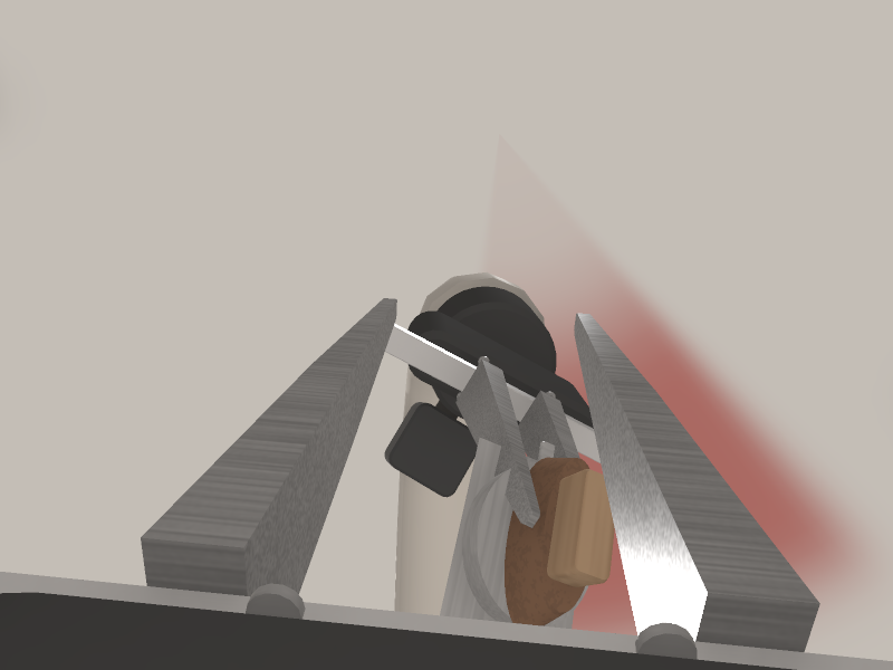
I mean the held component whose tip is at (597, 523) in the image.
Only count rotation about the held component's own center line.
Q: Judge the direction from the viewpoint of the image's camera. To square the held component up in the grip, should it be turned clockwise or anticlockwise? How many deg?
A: clockwise, 5.1 degrees
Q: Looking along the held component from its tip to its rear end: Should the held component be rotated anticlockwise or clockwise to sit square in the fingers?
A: clockwise
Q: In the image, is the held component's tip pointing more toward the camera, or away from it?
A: toward
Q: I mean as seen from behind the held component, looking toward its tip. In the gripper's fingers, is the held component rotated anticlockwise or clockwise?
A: clockwise
